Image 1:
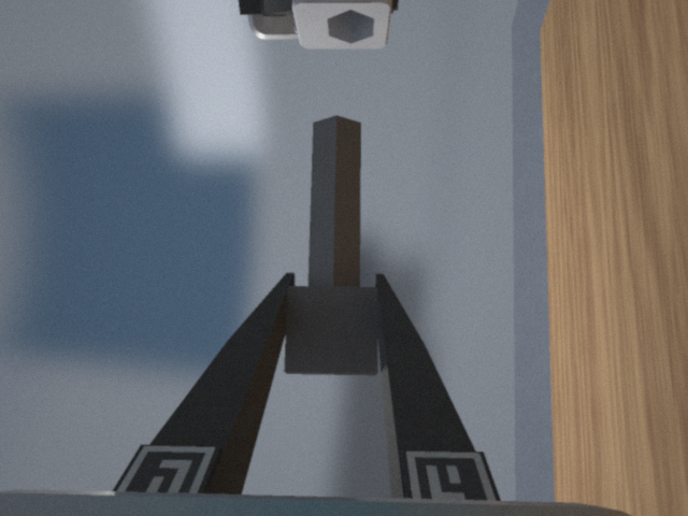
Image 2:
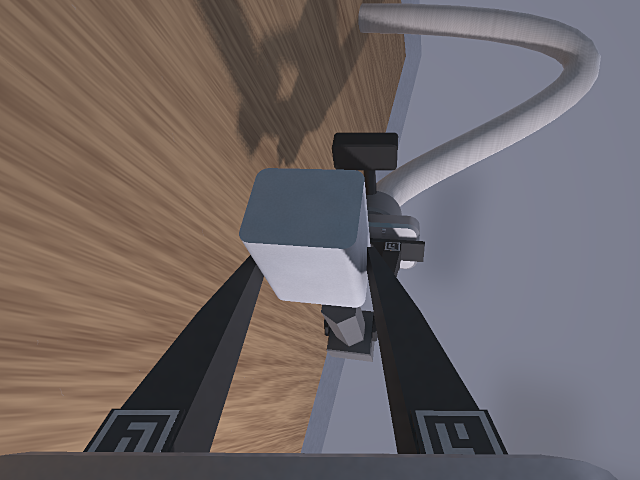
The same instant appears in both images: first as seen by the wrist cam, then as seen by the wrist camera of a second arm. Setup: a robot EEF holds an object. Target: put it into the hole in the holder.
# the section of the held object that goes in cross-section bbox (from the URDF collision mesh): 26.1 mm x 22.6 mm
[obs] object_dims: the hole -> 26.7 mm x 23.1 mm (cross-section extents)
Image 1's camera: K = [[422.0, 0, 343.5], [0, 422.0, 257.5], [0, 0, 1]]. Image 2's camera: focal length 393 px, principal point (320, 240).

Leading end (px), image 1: (337, 129)
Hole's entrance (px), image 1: (351, 27)
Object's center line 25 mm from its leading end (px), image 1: (336, 178)
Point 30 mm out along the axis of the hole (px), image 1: (350, 84)
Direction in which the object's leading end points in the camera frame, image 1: [0.01, -0.98, 0.20]
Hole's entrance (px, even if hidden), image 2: (316, 270)
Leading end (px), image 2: (339, 304)
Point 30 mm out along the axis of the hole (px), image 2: (324, 292)
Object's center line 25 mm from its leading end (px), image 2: (343, 314)
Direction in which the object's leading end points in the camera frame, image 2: [-0.17, -0.42, -0.89]
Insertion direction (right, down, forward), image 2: [-0.15, -0.51, -0.85]
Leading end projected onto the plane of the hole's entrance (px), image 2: (328, 266)
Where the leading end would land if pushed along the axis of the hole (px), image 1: (339, 24)

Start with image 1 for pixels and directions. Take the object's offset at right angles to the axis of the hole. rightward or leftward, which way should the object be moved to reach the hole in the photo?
rightward

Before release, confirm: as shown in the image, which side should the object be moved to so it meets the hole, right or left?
Right

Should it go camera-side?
No.

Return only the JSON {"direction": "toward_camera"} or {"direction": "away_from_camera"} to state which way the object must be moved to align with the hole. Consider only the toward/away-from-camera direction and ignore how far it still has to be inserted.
{"direction": "away_from_camera"}

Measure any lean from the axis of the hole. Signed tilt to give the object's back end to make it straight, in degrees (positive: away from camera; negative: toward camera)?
+5°

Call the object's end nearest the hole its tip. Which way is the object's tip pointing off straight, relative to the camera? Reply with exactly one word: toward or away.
away
